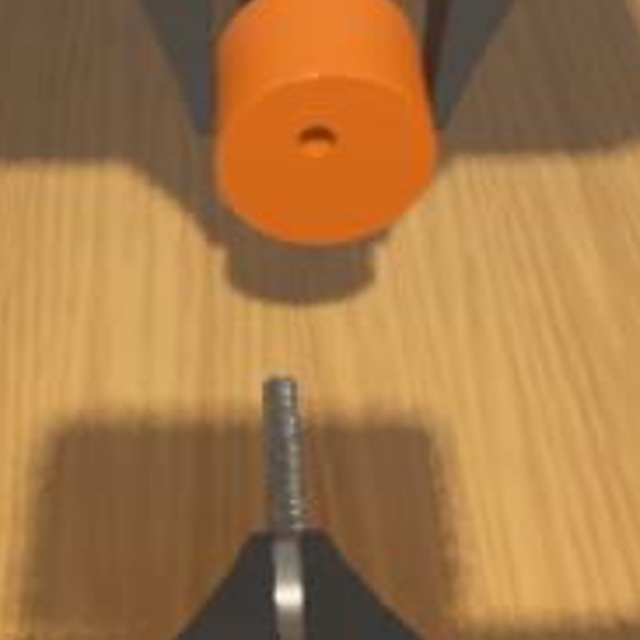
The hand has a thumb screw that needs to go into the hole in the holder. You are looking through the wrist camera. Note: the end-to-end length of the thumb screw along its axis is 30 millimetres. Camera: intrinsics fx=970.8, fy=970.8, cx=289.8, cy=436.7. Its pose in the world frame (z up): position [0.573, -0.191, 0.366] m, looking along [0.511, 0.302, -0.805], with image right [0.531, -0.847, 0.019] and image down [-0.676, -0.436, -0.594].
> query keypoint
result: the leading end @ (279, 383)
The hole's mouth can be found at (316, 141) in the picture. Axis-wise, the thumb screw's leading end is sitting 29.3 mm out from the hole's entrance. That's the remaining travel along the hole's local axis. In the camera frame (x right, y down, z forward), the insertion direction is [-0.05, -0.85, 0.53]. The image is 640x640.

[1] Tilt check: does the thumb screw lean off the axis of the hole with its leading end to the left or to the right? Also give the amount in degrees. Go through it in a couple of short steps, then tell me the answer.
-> Leading end at (279, 383)
20 mm back along its center line: (288, 553)
If it were straight, that would be at (288, 550)
The difference has a component of 1.1 px to the left
At about 10.13 px/mm, that's 1.1 / 10.13 = 0.1 mm
Its tail end leans asin(0.1 / 20) = 0° that way
=> 0°

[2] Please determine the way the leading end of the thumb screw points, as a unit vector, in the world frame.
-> [0.81, 0.57, 0.12]

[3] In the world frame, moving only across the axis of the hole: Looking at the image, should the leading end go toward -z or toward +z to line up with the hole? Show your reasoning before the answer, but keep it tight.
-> Move to the right ≈ 6.2 mm, along [0.57, -0.82, 0.08]
Move away from the viewer ≈ -7.4 mm, along [0.11, -0.02, -0.99]
z: 6.2 × 0.08 + -7.4 × -0.99 = 7.8 mm
=> +z

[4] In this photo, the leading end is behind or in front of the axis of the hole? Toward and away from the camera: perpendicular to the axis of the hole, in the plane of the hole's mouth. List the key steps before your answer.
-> Leading end at (279, 383), hole at (316, 141)
Gap along the axis ≈ 29.3 mm
Pushed straight in, it lands at (269, 191)
Its miss has a component of 46.2 px away from the viewer
Scale that way ≈ 6.26 px/mm
Offset = 46.2 / 6.26 = 7.4 mm
=> behind

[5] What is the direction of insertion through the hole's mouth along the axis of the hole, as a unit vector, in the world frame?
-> [0.82, 0.57, 0.08]

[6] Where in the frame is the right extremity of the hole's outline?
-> (336, 140)

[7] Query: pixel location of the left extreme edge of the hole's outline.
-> (297, 143)

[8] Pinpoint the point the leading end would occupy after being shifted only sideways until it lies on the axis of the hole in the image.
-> (335, 338)
